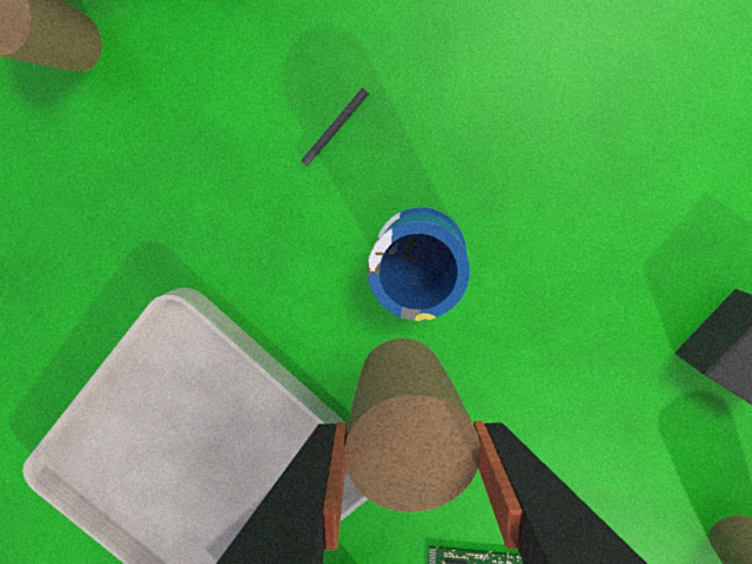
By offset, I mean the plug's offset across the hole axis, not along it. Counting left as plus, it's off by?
1 mm
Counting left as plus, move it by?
-1 mm
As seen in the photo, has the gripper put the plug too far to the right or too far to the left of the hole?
It has put it too far to the left.
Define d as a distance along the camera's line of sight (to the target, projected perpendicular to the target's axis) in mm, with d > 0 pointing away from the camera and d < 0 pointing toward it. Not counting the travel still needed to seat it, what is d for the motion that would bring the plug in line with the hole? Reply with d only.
-26
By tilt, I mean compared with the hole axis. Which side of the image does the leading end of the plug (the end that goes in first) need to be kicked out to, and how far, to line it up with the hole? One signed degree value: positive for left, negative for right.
-8°
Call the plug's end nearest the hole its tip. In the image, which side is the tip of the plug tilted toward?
Left
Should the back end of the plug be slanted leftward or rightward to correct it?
It should be slanted leftward.
